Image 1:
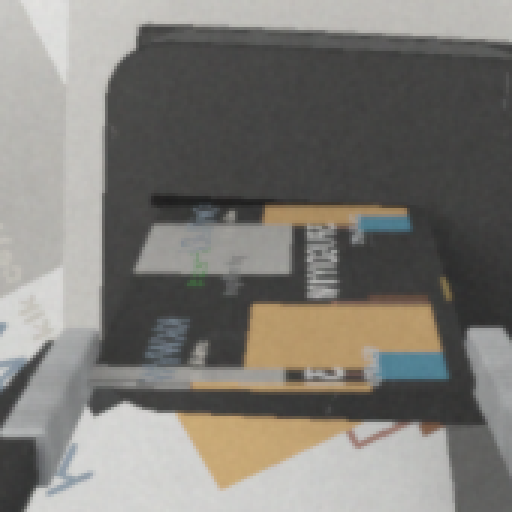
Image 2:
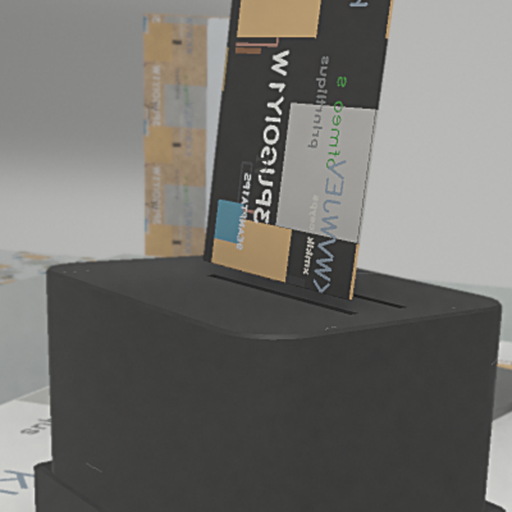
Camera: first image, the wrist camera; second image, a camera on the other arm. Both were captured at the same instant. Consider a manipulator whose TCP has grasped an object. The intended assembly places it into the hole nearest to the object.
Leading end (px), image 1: (292, 208)
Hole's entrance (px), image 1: (283, 206)
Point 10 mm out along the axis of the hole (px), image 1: (283, 215)
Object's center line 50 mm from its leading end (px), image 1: (287, 294)
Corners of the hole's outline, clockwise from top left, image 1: (149, 193), (417, 206), (416, 219), (149, 206)
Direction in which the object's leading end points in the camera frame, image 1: [0.02, -0.29, 0.96]
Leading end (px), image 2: (271, 278)
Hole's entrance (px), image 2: (276, 292)
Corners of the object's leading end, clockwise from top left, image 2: (205, 261), (208, 261), (347, 299), (344, 299)
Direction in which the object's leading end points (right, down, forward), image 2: [-0.15, 0.97, 0.17]
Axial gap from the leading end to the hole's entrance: 3.1 mm
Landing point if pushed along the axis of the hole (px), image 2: (271, 291)
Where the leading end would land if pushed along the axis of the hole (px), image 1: (291, 205)
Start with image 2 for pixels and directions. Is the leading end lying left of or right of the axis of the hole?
Left
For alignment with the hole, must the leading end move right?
Yes
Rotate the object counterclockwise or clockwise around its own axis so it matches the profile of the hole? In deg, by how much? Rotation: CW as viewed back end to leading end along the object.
Clockwise, 3 degrees
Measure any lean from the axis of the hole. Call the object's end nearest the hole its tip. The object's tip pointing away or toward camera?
toward
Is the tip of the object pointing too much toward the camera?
Yes
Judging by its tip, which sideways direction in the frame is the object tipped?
Left
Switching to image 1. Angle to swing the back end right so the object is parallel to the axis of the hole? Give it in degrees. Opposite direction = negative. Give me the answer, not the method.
+1
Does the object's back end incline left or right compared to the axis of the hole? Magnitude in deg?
Left, 1 degree
